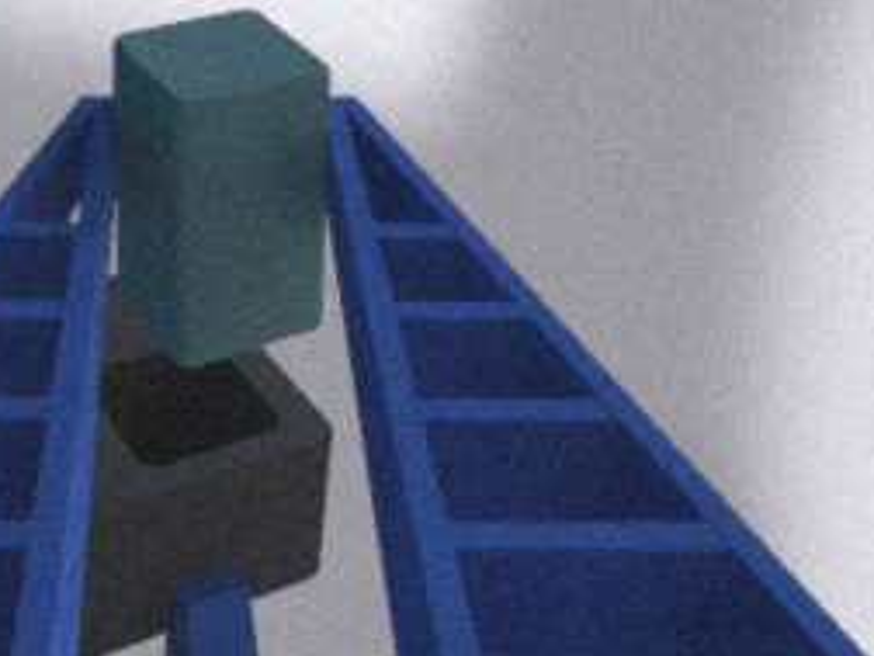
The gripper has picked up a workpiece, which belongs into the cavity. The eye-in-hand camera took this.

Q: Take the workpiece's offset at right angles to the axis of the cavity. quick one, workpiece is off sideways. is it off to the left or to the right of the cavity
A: to the right
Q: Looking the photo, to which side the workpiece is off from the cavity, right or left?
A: Right
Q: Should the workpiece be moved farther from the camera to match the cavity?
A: Yes
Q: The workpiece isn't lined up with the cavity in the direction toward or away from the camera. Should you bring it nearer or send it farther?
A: Farther
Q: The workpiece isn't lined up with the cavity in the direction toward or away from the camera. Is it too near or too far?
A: Too near
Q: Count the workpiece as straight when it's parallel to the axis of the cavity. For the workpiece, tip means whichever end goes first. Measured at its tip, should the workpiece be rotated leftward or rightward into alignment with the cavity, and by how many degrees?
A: Leftward, 3°
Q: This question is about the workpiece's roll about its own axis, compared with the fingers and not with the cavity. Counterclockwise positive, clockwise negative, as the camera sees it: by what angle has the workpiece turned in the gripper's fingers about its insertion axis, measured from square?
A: 26°
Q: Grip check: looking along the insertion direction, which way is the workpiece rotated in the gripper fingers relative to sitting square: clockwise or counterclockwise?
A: Counterclockwise
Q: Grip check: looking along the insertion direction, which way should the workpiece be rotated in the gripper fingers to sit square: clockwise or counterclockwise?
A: Clockwise
